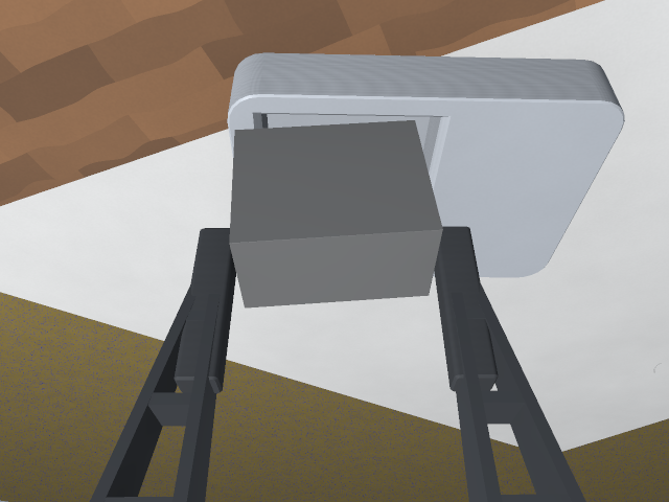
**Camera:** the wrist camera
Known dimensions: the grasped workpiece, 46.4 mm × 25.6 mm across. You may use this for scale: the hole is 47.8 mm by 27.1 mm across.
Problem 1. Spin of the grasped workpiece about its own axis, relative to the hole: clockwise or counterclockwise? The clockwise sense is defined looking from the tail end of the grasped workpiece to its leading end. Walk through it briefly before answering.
Across its leading end, its midline runs from [241, 166] to [410, 157]
Matched to the hole, that would run from [241, 164] to [409, 159]
So it's rolled about 2° counterclockwise
Answer: Counterclockwise
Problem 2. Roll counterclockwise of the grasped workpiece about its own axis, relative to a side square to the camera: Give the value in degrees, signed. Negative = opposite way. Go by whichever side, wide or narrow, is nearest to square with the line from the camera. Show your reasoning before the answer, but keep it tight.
Across its leading end, its midline runs from [241, 166] to [410, 157]
Square to the camera, that would run from [242, 170] to [410, 153]
So it's rolled about 3° clockwise
Answer: -3
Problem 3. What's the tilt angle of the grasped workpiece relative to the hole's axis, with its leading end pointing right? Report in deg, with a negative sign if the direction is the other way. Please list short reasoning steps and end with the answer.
Leading end at [326, 161]
30 mm back along its center line: [334, 246]
If it were straight, that would be at [325, 249]
The difference has a component of 8.9 px right
At about 4.13 px/mm, that's 8.9 / 4.13 = 2.2 mm
Its tail end leans asin(2.2 / 30) = 4° that way, so its leading end points left
Answer: -4
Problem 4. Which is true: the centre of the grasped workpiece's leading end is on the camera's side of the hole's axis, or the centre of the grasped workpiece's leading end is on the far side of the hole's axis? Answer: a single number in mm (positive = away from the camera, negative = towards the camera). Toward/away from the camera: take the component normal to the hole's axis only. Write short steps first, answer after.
Leading end at [326, 161], hole at [349, 157]
Gap along the axis ≈ 4.4 mm
Pushed straight in, it lands at [326, 150]
Its miss has a component of 7.5 px towards the camera
Scale that way ≈ 2.63 px/mm
Offset = 7.5 / 2.63 = 2.9 mm
Answer: -2.9
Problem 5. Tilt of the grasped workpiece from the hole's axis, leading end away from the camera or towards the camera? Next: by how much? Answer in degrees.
Away, 1 degree
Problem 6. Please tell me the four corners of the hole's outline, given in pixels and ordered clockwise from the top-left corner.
[260, 118], [441, 121], [426, 191], [267, 189]
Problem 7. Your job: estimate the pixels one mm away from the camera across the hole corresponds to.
2.6
